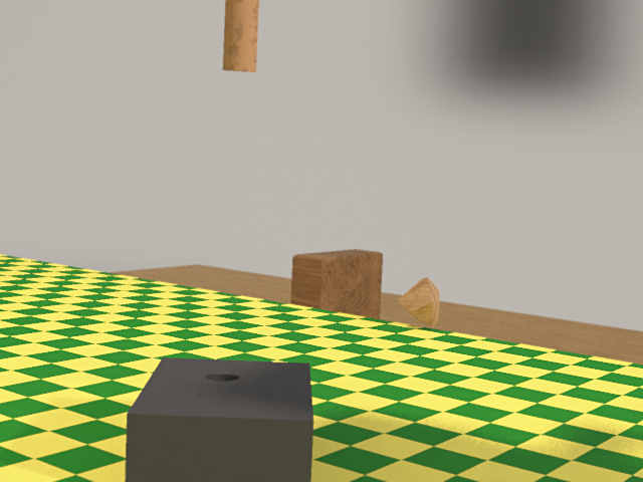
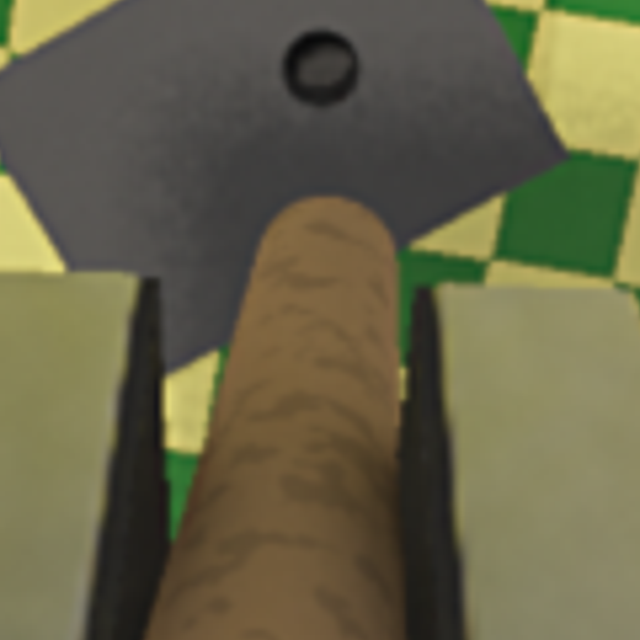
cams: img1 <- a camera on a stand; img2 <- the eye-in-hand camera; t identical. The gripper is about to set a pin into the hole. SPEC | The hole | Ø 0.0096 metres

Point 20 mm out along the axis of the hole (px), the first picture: (224, 307)
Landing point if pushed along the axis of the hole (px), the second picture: (313, 88)
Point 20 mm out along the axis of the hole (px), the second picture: (323, 90)
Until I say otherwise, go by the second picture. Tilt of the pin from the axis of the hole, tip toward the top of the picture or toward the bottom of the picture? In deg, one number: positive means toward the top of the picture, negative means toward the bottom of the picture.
2
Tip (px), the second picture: (327, 264)
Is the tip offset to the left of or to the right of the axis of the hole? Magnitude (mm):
1 mm left
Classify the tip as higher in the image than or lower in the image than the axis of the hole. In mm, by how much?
3 mm lower
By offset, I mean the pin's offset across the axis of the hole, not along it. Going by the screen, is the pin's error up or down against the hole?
The error is down on the screen.
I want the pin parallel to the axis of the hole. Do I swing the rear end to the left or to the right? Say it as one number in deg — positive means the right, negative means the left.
3
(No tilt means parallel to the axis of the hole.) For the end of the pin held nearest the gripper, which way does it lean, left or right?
left
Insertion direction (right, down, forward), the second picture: [0.02, -0.18, 0.98]
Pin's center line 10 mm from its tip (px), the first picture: (240, 34)
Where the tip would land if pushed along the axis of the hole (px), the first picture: (228, 378)
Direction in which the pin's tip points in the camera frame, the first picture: [-0.06, 0.99, 0.16]
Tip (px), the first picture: (239, 71)
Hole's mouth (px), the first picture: (222, 376)
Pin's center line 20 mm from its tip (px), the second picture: (312, 374)
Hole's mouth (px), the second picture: (320, 68)
